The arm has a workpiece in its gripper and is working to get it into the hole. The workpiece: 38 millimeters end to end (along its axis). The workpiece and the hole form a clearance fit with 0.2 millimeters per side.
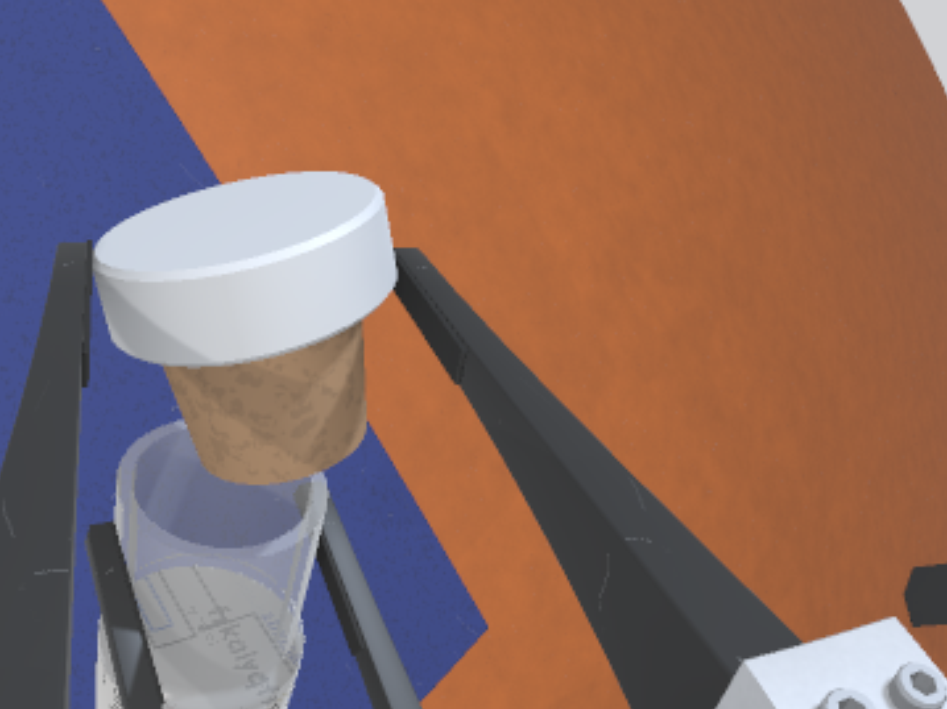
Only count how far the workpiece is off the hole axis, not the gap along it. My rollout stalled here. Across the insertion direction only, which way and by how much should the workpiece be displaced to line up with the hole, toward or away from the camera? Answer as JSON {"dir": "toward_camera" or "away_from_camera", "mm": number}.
{"dir": "away_from_camera", "mm": 5}
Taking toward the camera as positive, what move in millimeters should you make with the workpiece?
-5 mm
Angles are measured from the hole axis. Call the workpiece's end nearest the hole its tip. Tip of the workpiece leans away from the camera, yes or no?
No
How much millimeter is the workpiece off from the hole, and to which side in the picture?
9 mm to the right
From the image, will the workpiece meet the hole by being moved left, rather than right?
Yes
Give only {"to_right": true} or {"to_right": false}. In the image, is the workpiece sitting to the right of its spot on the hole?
{"to_right": true}
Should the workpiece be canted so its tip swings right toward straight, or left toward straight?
Left
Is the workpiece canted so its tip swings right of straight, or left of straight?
Right
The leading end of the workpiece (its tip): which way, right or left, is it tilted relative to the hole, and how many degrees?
Right, 18°
